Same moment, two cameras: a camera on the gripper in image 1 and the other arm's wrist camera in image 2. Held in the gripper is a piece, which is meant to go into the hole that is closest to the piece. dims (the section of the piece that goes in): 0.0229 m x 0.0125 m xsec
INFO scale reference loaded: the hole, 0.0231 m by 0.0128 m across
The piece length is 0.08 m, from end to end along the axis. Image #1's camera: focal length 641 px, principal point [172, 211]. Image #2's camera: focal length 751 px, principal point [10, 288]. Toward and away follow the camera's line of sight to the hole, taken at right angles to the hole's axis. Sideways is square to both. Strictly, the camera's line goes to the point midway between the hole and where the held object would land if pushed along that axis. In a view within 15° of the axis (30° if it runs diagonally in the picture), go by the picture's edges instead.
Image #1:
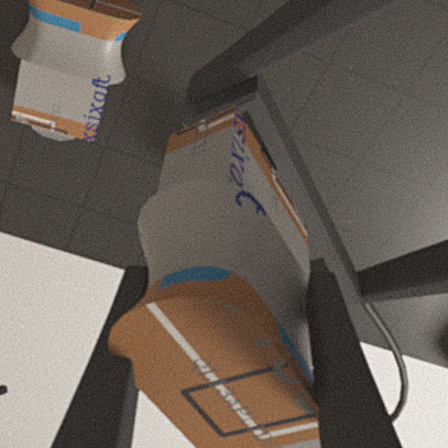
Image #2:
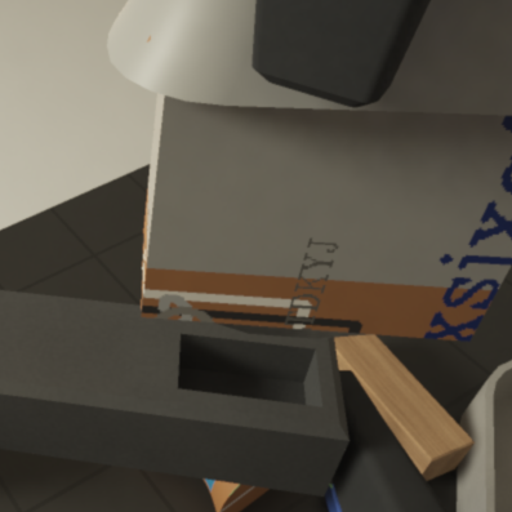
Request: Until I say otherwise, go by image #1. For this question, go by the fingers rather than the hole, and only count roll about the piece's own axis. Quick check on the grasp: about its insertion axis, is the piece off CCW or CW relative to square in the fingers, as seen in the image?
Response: CCW

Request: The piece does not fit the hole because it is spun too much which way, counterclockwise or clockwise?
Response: counterclockwise

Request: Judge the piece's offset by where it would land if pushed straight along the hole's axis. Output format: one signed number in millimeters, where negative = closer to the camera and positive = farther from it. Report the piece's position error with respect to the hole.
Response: -2.8

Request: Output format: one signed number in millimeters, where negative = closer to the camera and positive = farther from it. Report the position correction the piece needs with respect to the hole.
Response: 2.8

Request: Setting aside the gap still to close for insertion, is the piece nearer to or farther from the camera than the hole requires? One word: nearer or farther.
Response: nearer
